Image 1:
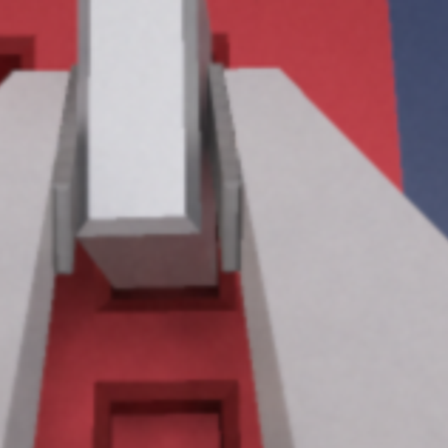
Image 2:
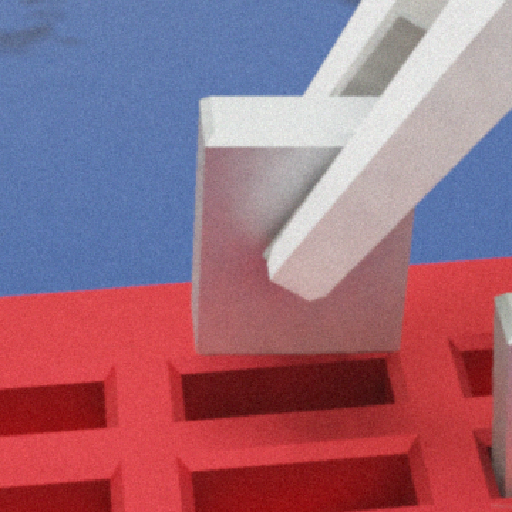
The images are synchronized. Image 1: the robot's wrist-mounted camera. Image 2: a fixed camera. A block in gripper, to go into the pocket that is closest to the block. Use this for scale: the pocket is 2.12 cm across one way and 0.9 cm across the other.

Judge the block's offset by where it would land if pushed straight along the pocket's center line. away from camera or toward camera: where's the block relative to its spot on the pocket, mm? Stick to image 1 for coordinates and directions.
toward camera, 0.9 mm

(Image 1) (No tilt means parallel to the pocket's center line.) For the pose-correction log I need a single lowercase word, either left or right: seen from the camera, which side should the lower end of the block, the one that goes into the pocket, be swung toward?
left

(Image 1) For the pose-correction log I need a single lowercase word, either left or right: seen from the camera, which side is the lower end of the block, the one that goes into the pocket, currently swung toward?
right

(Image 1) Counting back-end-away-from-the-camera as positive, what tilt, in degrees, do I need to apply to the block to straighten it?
5 degrees
